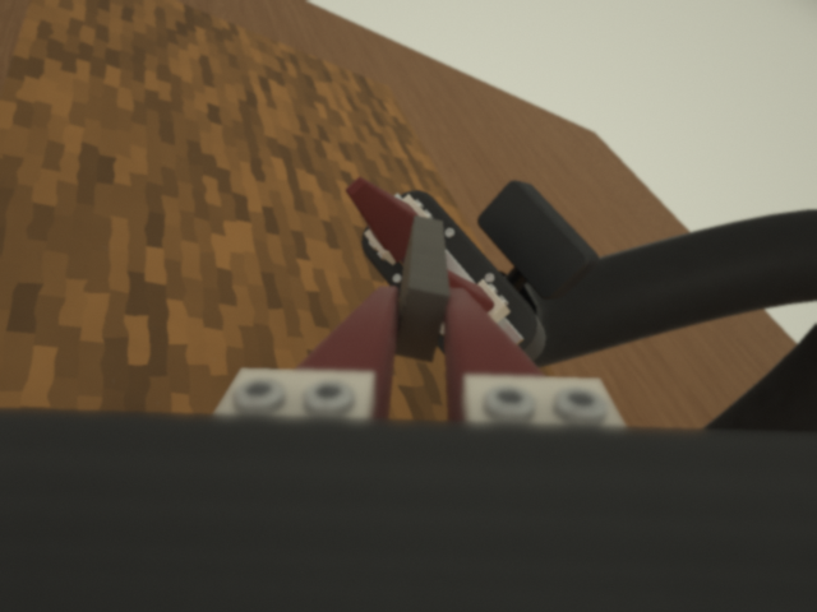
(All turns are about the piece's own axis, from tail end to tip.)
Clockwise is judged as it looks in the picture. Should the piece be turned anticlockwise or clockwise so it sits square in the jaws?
anticlockwise
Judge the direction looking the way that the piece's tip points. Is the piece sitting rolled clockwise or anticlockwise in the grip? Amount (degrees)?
11° clockwise
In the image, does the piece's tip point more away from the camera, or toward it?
away
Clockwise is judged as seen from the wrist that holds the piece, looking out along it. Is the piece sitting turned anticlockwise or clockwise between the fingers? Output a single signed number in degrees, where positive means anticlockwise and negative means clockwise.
-11
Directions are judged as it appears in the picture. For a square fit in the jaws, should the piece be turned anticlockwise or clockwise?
anticlockwise
